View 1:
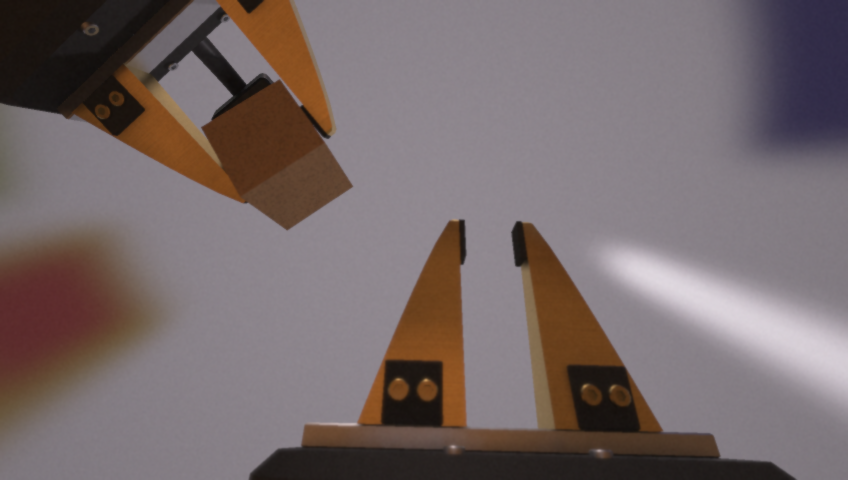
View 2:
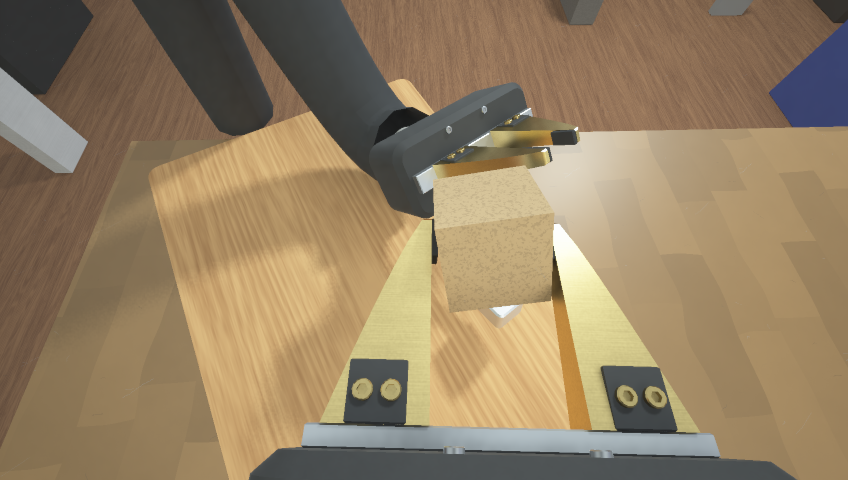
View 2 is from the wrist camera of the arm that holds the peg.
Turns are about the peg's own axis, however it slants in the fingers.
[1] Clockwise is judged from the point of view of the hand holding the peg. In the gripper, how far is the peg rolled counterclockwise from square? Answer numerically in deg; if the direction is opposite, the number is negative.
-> 12
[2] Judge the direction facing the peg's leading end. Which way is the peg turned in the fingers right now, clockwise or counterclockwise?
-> clockwise
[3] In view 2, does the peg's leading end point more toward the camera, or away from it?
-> away
